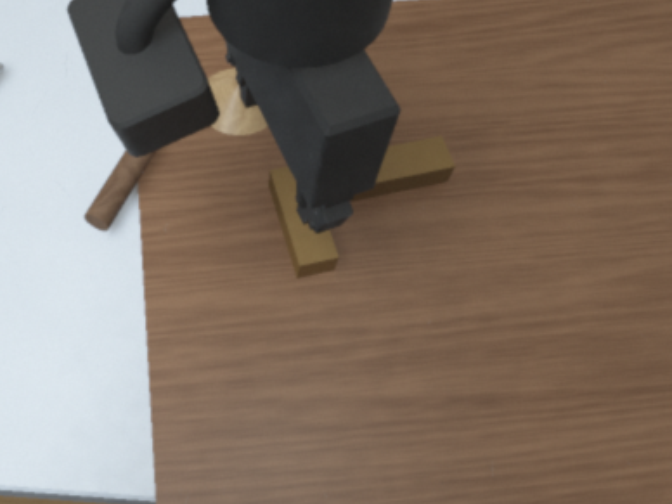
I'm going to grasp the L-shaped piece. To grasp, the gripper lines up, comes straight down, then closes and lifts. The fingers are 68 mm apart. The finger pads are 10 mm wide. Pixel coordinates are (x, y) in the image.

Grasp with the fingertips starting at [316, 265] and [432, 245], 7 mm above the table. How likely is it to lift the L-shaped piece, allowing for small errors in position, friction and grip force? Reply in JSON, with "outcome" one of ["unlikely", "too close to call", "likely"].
{"outcome": "unlikely"}
